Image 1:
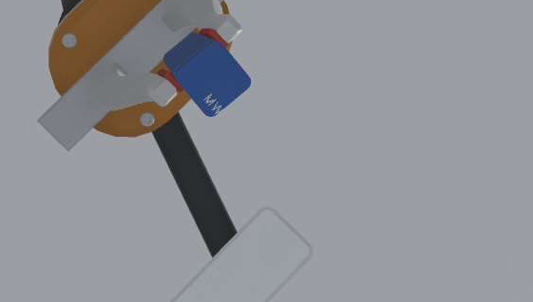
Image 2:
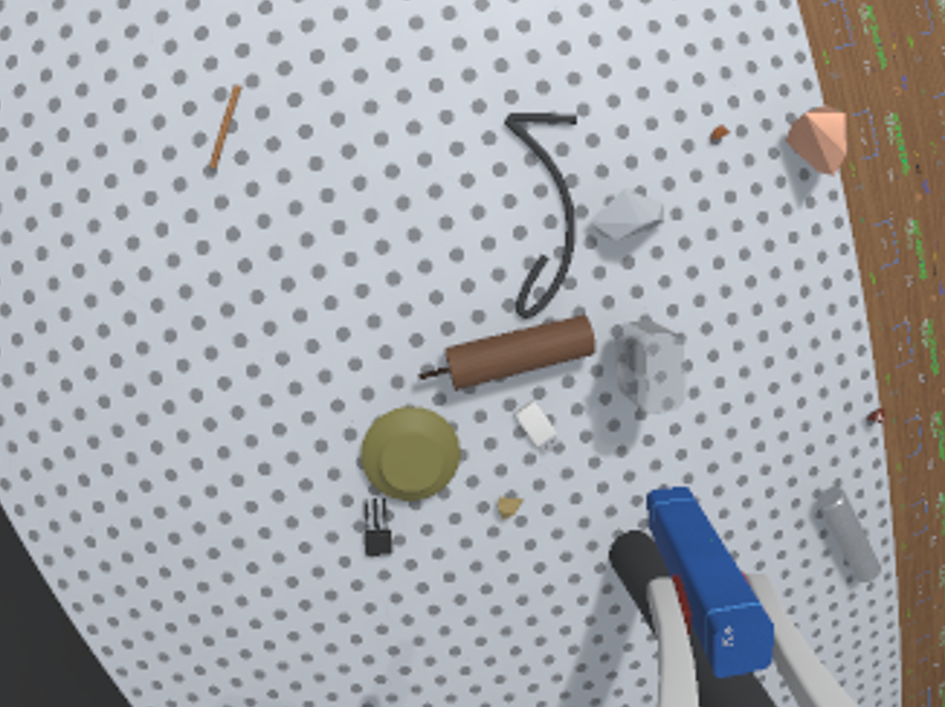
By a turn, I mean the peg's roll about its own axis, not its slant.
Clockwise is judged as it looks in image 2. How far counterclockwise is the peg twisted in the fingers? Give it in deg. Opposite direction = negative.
4
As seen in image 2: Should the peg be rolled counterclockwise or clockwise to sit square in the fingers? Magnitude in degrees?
4° clockwise
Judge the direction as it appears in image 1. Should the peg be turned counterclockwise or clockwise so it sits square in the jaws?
counterclockwise
